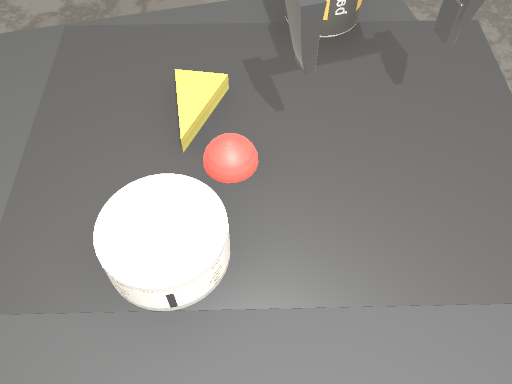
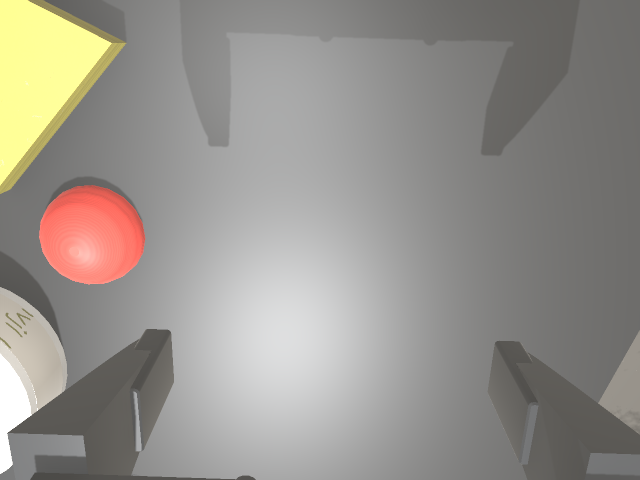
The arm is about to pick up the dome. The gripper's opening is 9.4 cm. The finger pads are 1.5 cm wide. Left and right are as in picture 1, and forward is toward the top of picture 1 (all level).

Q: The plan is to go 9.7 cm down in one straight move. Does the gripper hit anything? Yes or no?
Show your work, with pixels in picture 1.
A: Path of the gripper's tip: (376, 50) to (352, 144)
Height above the table: 8.8 cm to -0.9 cm
After 8.9 cm, a finger hits the table at (295, 143).
Answer: Yes
